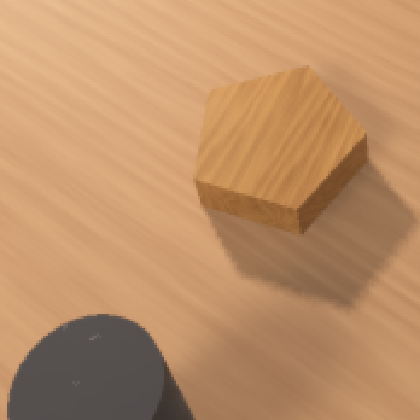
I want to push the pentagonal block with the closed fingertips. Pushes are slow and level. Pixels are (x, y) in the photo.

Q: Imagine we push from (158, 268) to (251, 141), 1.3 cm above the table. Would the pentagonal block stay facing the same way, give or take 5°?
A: No.
